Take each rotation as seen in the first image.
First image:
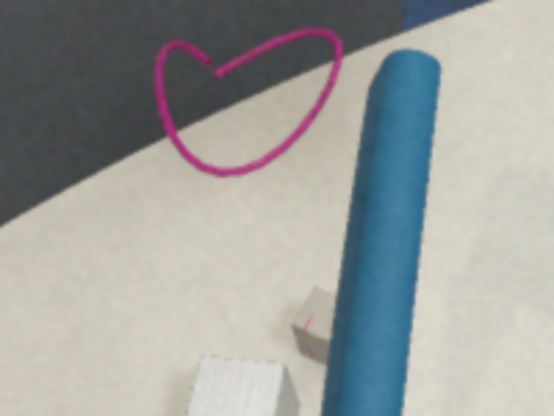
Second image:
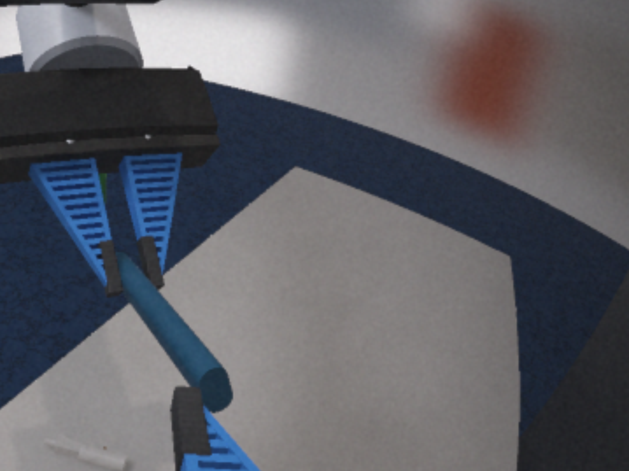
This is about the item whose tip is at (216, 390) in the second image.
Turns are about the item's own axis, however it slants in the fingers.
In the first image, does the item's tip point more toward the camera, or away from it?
Away

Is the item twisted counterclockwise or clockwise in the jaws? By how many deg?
Clockwise, 21 degrees

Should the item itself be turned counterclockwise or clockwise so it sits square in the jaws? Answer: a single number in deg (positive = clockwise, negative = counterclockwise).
-21
